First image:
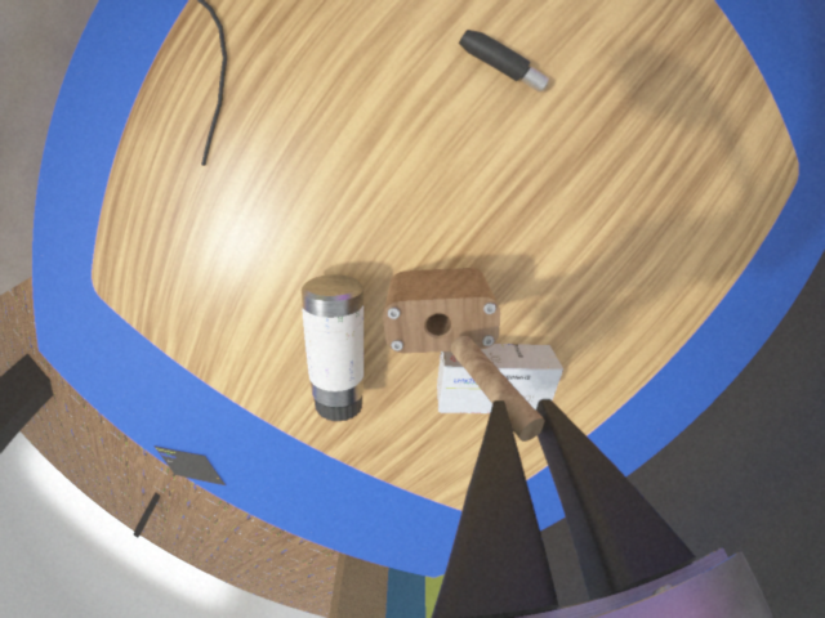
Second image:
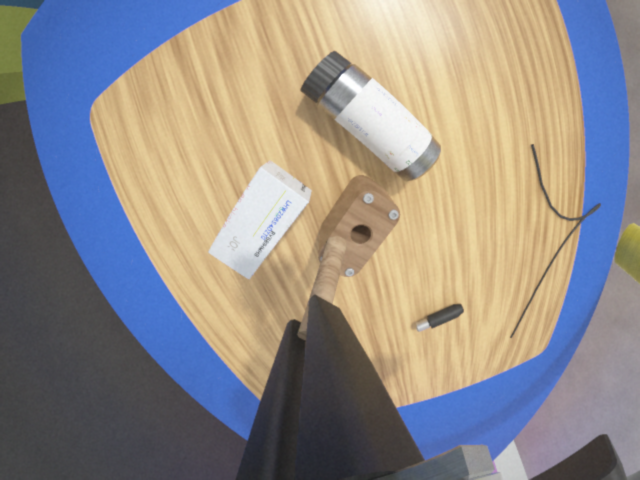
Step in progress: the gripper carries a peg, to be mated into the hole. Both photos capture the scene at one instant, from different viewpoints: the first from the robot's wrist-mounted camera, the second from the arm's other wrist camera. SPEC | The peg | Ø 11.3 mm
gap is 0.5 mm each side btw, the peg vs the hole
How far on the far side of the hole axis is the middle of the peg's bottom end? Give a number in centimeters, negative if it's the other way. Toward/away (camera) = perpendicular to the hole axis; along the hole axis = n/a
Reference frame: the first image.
+1.10
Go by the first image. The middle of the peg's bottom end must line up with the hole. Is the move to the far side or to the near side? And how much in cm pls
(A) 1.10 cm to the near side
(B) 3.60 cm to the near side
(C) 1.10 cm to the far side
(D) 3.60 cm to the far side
A
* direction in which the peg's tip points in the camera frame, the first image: [-0.34, -0.43, 0.84]
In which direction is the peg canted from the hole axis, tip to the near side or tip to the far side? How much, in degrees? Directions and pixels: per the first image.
4° to the near side
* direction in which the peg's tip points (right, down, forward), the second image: [0.22, -0.66, 0.72]
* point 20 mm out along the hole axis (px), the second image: (365, 251)
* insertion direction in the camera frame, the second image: [0.01, -0.44, 0.90]
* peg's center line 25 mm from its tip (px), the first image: (486, 375)
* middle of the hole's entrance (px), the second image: (360, 235)
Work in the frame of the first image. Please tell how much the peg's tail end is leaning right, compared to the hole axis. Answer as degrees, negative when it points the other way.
+20
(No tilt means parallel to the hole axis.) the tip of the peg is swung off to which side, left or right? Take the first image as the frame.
left
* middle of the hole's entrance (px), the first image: (438, 325)
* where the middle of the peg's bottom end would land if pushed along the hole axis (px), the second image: (336, 240)
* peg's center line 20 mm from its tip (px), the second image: (329, 269)
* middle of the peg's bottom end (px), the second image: (336, 243)
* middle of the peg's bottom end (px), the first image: (461, 345)
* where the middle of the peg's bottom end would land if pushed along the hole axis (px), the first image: (460, 342)
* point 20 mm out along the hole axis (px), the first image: (441, 348)
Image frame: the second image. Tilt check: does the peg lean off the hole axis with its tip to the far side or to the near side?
near side
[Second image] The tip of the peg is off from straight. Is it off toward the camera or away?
toward
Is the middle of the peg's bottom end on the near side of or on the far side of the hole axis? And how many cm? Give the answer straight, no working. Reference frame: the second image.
0.11 cm to the far side
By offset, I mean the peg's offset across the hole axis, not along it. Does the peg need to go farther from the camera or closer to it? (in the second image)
Closer to the camera, by 1.1 mm.
